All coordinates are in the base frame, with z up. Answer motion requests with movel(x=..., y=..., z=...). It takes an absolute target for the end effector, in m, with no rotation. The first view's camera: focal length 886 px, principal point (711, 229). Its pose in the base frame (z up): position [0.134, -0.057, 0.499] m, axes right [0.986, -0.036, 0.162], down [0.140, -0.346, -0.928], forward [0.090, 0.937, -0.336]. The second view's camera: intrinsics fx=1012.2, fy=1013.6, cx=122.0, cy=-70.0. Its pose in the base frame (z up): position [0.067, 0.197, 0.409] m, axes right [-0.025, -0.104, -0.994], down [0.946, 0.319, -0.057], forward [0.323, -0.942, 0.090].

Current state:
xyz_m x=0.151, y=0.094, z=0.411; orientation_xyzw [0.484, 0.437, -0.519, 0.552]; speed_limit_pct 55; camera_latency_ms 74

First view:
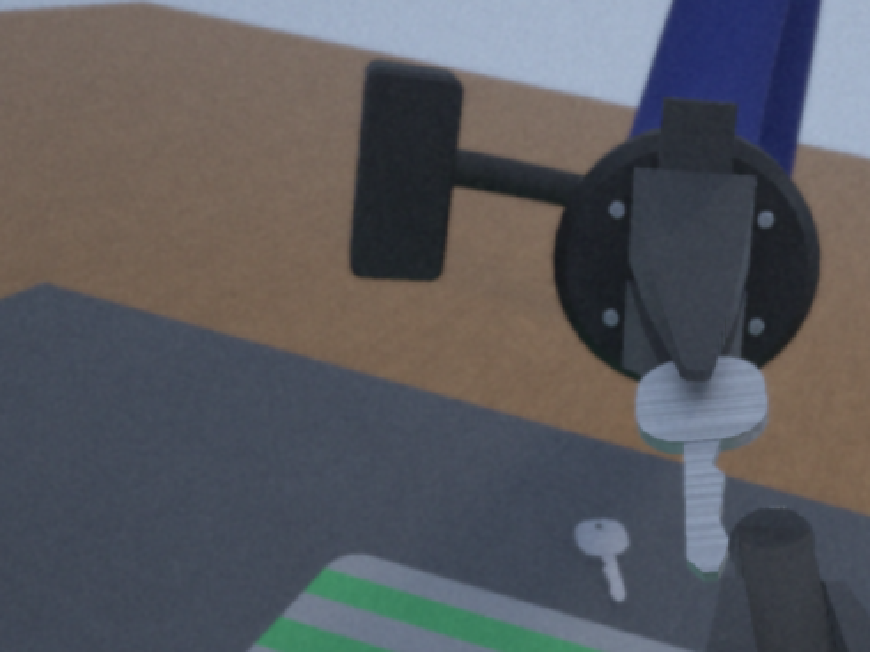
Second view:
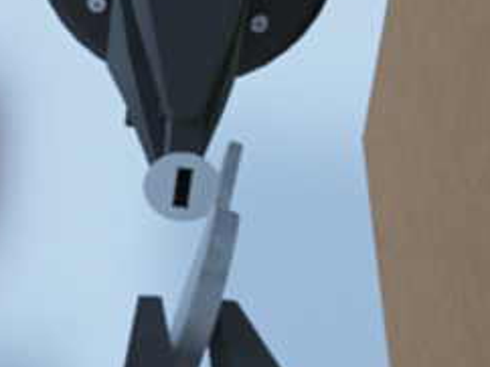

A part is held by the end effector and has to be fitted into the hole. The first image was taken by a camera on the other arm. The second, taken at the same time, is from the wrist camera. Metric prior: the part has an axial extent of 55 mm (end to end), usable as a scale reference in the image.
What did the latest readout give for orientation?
[0.484, 0.437, -0.519, 0.552]
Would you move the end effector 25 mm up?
movel(x=0.151, y=0.094, z=0.436)
